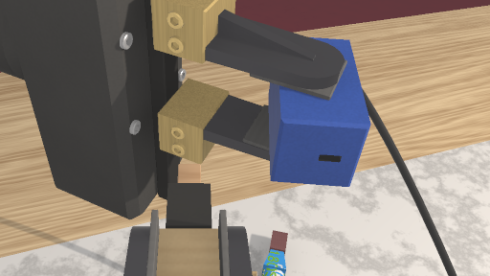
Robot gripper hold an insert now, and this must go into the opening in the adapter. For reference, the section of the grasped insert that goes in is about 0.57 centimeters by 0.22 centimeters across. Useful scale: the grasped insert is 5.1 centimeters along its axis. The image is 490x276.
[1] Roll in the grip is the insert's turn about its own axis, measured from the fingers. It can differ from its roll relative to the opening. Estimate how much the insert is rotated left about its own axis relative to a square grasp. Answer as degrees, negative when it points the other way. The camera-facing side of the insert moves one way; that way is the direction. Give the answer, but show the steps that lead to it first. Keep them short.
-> Across its tip, its midline runs from (178, 166) to (200, 166)
Square in the fingers, that would run from (178, 166) to (200, 166)
So it's rolled about 0°
=> 0
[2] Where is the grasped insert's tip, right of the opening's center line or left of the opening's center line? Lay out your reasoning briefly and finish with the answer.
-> Tip at (189, 166), opening at (329, 158)
Gap along the axis ≈ 9.5 mm
Pushed straight in, it lands at (193, 140)
Its miss has a component of 136.6 px left
Scale that way ≈ 3.72 px/mm
Offset = 136.6 / 3.72 = 36.7 mm
=> left
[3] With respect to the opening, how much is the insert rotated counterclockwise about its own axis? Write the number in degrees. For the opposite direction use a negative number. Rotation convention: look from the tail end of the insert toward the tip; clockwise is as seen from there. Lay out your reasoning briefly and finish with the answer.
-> Across its tip, its midline runs from (178, 166) to (200, 166)
Matched to the opening, that would run from (178, 166) to (200, 166)
So it's rolled about 0°
=> 0
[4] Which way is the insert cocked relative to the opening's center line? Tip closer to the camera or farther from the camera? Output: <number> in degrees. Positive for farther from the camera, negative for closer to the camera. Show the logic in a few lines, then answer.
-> Tip at (189, 166)
20 mm back along its center line: (188, 231)
If it were straight, that would be at (180, 232)
The difference has a component of 1.5 px closer to the camera
At about 2.69 px/mm, that's 1.5 / 2.69 = 0.6 mm
Its tail end leans asin(0.6 / 20) = 2° that way, so its tip points farther from the camera
=> +2
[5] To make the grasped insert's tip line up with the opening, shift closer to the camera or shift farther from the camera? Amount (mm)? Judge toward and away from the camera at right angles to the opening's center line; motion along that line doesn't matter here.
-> farther, 6.8 mm
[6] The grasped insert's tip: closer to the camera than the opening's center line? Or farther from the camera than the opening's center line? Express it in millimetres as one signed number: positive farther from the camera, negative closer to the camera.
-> -6.8
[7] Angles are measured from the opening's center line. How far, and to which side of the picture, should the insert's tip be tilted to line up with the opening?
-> 6° to the right
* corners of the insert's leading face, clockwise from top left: (178, 163), (200, 163), (200, 170), (178, 169)
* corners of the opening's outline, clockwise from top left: (319, 154), (341, 156), (339, 162), (318, 160)
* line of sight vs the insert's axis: 45 degrees
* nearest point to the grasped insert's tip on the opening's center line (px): (333, 185)
